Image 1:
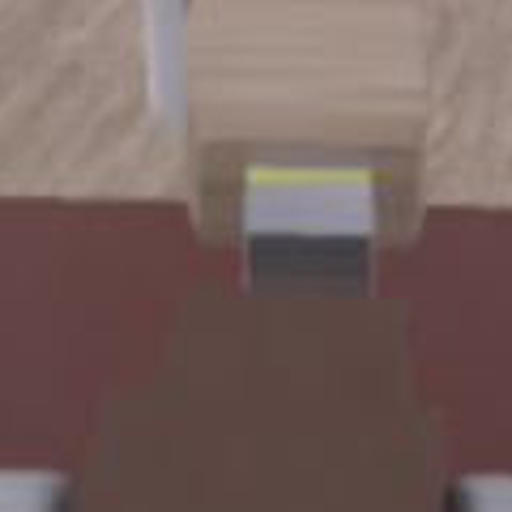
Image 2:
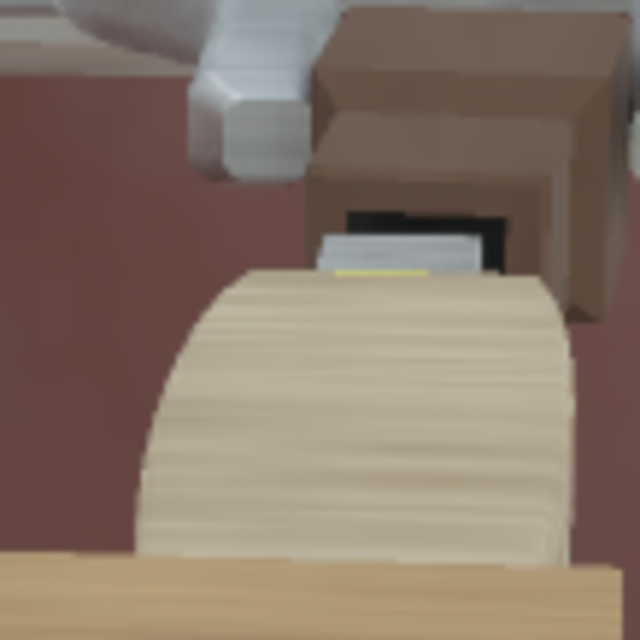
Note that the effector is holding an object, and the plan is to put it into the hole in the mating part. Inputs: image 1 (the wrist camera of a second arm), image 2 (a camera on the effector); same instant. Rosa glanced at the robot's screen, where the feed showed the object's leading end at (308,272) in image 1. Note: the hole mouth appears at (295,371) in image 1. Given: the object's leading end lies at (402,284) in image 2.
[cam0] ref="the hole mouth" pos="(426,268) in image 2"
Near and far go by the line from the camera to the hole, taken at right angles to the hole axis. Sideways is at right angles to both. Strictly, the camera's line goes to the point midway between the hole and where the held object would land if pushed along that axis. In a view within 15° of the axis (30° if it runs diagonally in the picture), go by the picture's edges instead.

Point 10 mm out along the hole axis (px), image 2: (392,344)

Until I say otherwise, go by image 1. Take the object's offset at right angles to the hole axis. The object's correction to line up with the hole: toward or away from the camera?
Away

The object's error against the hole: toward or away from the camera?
Toward

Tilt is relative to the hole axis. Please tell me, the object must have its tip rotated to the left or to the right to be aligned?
To the left.
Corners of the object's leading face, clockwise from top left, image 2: (325,231), (481,234), (479,337), (325,334)
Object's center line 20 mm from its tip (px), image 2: (371,455)
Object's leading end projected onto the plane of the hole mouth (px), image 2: (423,238)
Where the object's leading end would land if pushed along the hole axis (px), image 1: (298,345)
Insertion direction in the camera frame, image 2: [0.21, -0.38, 0.90]

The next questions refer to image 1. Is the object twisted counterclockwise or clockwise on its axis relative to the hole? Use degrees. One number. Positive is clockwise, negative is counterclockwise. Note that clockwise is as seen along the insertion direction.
0.0
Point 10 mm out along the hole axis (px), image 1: (312,259)
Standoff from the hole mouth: 6.3 mm
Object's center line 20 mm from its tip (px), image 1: (305,94)
